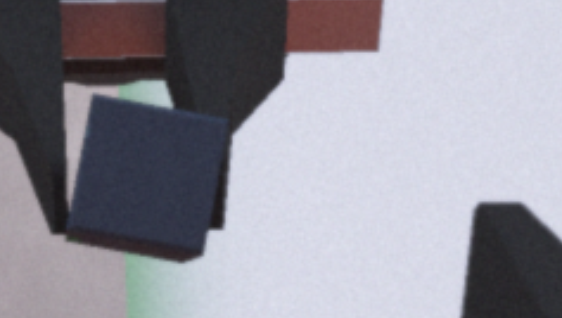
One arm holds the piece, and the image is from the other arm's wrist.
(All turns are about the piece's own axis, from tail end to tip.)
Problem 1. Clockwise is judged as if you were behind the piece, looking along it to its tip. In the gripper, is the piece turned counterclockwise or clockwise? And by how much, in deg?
counterclockwise, 12 degrees

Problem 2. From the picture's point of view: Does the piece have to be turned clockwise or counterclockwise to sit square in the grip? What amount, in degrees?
counterclockwise, 12 degrees

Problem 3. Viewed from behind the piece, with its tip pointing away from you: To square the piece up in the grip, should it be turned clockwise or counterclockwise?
clockwise

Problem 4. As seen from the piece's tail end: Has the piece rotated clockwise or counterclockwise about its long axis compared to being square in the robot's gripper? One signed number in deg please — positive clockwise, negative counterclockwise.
-12
